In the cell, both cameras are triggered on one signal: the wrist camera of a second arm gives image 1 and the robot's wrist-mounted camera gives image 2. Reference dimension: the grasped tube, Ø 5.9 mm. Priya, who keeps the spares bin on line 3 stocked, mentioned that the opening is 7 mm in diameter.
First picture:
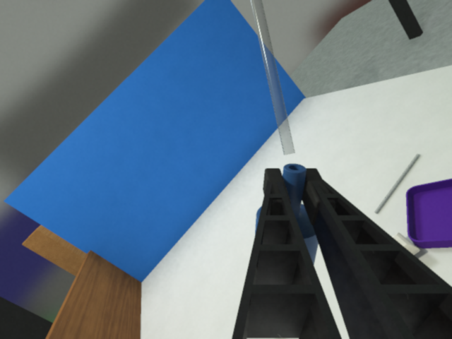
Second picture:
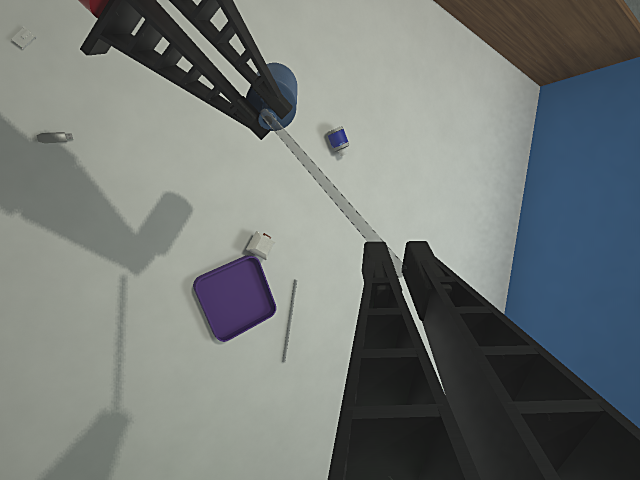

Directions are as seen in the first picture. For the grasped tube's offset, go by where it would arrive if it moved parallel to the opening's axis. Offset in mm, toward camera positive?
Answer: 8.0 mm
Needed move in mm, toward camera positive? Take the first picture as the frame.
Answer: -8.0 mm
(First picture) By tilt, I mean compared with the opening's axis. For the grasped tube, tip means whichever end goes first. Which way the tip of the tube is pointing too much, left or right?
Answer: It points too much to the right.
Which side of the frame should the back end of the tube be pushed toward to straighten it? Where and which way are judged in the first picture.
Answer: Right
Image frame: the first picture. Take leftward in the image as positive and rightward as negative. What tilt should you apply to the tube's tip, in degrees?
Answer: 19°
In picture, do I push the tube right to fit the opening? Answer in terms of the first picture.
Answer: Yes
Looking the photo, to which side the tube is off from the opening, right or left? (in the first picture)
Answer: Left
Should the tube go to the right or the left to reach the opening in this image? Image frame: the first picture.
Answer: The right
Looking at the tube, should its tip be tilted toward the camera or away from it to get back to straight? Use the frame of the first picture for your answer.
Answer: away
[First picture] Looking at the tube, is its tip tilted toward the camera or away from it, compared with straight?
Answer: toward
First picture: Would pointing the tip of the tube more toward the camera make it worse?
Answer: Yes
